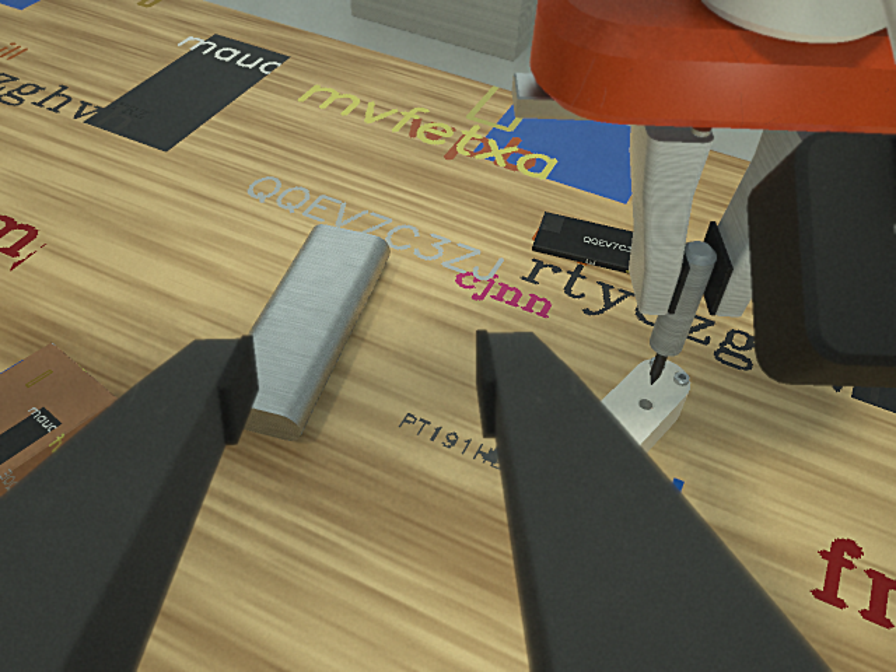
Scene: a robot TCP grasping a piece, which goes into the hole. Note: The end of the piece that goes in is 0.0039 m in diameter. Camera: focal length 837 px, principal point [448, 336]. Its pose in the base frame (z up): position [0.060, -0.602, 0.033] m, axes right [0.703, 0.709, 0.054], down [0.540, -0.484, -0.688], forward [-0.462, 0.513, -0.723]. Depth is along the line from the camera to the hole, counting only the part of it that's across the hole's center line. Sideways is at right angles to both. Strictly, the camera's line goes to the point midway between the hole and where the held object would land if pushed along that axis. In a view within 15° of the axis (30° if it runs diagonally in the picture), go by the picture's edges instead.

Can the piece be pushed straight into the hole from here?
Yes. It's lined up and straight, so push it straight in.
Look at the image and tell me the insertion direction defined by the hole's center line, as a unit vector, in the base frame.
[0.00, 0.00, -1.00]
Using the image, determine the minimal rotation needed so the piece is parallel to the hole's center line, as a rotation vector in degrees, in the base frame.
[0, 0, 0]
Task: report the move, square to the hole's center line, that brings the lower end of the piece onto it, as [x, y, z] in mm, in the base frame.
[0.3, 0.4, 0.0]
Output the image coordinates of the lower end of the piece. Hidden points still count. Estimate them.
[651, 384]
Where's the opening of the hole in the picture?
[646, 403]
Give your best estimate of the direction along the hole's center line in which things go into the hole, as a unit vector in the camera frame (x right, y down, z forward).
[-0.05, 0.69, 0.72]
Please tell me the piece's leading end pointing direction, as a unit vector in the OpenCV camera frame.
[-0.06, 0.69, 0.72]
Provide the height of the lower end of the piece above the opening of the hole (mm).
10 mm
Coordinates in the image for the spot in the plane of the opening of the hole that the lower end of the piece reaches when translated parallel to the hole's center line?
[644, 403]
